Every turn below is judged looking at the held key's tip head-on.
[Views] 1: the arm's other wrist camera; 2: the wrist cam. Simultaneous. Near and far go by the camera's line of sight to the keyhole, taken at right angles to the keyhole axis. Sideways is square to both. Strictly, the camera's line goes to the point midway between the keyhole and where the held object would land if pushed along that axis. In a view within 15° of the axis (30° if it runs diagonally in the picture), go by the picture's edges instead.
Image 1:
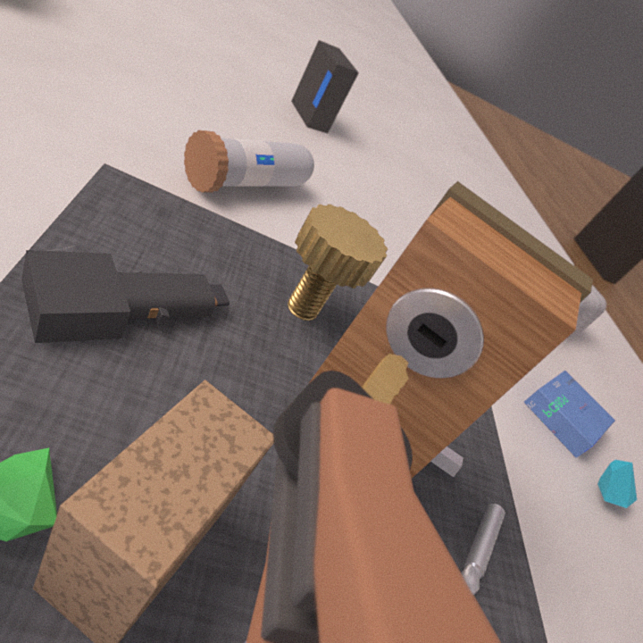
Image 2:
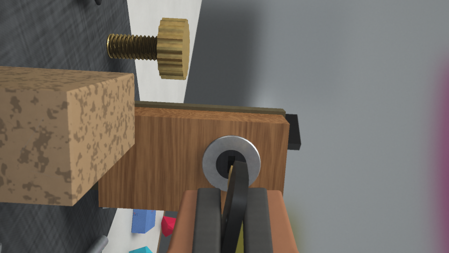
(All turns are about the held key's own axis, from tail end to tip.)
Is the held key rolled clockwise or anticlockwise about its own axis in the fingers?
Anticlockwise

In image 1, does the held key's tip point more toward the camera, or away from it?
Away

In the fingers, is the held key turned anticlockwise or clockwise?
Anticlockwise
